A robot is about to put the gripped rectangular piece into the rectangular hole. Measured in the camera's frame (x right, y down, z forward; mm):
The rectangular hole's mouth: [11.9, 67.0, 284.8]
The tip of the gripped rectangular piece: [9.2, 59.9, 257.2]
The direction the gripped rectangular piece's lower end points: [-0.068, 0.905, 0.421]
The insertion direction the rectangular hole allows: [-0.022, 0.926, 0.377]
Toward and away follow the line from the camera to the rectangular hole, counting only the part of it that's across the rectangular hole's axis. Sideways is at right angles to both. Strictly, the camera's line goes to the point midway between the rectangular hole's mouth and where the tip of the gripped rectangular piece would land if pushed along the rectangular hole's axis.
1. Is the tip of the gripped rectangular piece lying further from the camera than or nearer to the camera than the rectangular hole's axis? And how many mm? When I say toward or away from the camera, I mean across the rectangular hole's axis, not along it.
23.1 mm nearer

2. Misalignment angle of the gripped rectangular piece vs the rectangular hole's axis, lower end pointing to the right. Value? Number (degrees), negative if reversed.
-2.8

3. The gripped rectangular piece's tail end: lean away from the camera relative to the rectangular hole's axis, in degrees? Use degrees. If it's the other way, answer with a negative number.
-2.6
